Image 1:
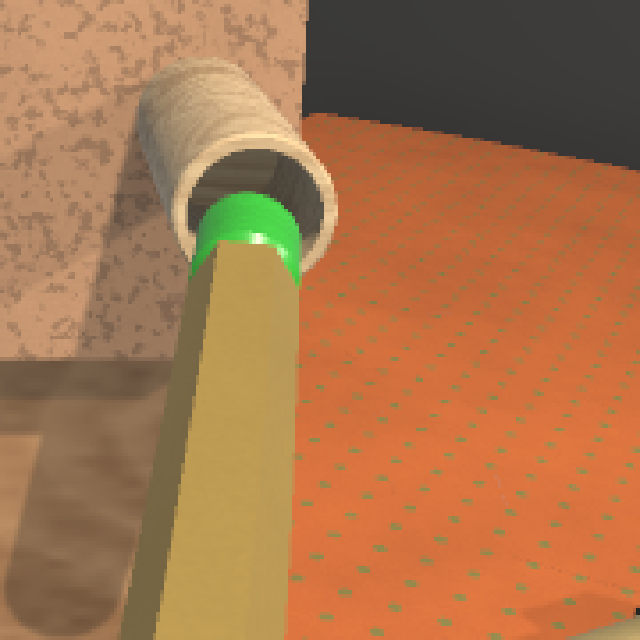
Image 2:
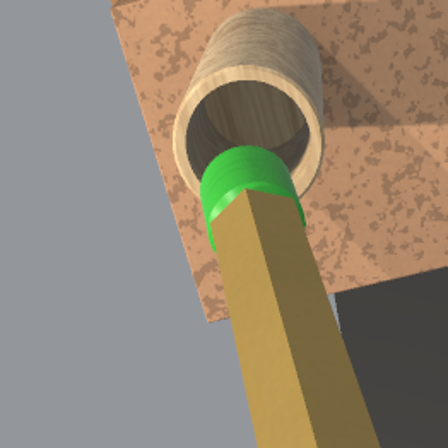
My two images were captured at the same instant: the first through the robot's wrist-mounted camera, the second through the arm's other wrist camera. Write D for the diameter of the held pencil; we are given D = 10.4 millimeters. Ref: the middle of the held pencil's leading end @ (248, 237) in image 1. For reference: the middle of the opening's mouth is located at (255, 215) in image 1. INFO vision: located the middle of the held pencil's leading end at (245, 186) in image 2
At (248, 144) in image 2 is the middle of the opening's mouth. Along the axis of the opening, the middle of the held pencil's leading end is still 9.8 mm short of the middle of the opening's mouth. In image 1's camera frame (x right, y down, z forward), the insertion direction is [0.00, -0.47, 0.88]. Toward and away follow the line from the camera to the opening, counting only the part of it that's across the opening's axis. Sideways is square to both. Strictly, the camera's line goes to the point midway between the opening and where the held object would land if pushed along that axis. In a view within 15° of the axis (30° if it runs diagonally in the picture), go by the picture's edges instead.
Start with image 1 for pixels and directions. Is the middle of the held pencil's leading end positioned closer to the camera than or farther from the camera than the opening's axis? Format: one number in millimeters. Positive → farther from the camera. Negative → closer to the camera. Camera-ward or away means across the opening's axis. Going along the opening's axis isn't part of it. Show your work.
Image 1: leading end at (248, 237), opening at (255, 215)
Image 2: leading end at (245, 186), opening at (248, 144)
Let g be the gap along the axis, d the offset away from image 1's camera, and s the offset to the right in image 1
s ≈ -1.7 mm
In image 1 it looks 1.7 mm out along the axis: 0.32 g + 0.95 d + 0.02 s = 1.7
In image 2 it looks 4.5 mm out along the axis: 0.24 g - 0.81 d - 0.54 s = 4.5
Solving: g = 9.9 mm, d = -1.5 mm
Answer: -1.5
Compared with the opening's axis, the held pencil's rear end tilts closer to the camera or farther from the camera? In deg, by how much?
0°
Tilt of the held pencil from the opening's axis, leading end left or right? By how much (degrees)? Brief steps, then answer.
Leading end at (248, 237)
50 mm back along its center line: (216, 523)
If it were straight, that would be at (358, 457)
The difference has a component of 157.2 px left
At about 14.4 px/mm, that's 157.2 / 14.4 = 10.9 mm
Its rear end leans asin(10.9 / 50) = 13° that way, so its leading end points right
Answer: Right, 13°
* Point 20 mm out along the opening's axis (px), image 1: (288, 275)
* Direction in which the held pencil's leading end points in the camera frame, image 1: [0.18, -0.57, 0.80]
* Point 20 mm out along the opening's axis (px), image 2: (239, 191)
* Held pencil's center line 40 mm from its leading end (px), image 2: (299, 378)
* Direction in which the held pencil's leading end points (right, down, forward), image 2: [-0.16, -0.60, 0.79]
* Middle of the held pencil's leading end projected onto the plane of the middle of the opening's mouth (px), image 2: (249, 164)
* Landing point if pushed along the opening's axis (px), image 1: (234, 209)
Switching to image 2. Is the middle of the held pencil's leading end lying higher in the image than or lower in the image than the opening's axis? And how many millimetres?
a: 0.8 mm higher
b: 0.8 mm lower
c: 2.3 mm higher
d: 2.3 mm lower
d
